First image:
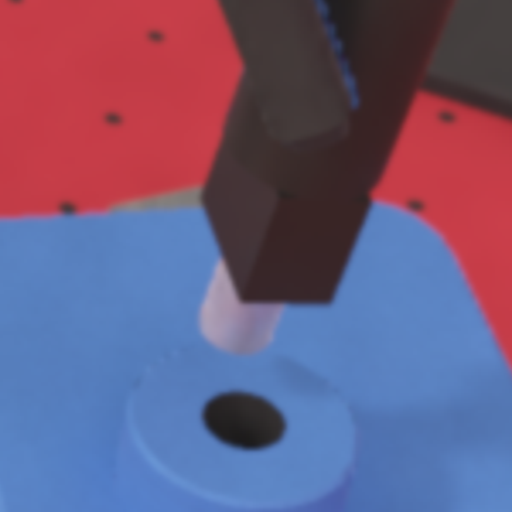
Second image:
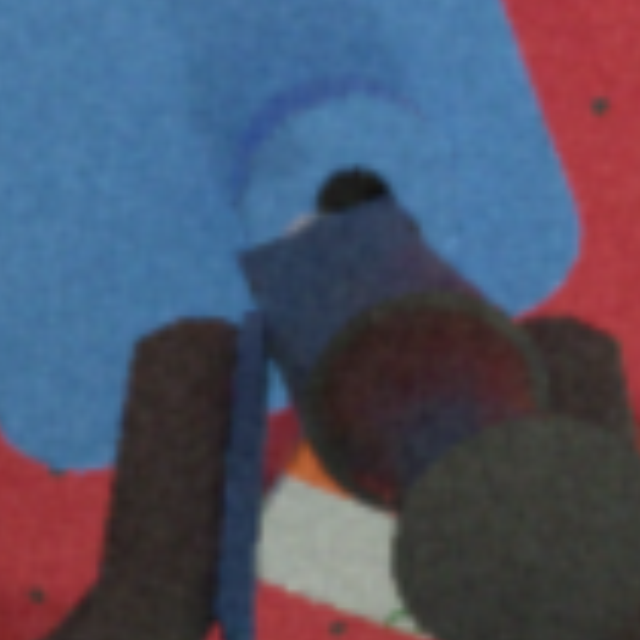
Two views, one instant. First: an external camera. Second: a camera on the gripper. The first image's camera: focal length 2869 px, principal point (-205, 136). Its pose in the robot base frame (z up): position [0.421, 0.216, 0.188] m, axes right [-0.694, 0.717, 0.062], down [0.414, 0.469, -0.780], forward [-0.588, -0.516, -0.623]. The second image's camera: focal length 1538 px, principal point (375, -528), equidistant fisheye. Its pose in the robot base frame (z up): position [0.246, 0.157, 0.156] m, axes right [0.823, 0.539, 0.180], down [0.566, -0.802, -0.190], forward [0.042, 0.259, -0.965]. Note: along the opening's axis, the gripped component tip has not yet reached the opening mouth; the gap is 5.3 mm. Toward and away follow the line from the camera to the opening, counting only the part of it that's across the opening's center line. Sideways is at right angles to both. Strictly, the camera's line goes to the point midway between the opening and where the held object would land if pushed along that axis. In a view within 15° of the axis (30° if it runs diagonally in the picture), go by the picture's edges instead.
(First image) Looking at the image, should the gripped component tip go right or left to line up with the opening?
right
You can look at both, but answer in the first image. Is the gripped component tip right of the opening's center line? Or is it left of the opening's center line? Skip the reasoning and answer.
left
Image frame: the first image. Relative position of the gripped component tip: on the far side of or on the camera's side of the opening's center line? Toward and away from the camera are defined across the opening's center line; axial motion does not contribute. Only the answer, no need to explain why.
far side
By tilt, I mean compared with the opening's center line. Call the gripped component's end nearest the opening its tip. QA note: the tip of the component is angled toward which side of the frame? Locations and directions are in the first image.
Left
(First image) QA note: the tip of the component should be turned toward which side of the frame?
Right
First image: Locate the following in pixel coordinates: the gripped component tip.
(234, 330)
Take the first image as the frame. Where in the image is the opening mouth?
(244, 420)
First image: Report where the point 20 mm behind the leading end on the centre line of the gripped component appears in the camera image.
(312, 124)
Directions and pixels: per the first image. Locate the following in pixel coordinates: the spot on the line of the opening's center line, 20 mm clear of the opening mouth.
(289, 216)
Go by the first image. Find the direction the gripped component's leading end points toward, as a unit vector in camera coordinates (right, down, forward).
[-0.18, 0.76, 0.62]
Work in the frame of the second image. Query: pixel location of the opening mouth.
(354, 204)
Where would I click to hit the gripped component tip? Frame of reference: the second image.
(315, 249)
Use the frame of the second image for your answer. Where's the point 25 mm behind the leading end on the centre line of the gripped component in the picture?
(370, 327)
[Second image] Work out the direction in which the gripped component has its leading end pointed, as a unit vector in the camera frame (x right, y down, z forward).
[-0.16, 0.31, 0.94]
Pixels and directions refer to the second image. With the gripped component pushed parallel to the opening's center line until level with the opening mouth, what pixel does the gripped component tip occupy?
(305, 228)
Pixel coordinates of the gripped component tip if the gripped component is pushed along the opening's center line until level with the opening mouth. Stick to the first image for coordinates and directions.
(222, 382)
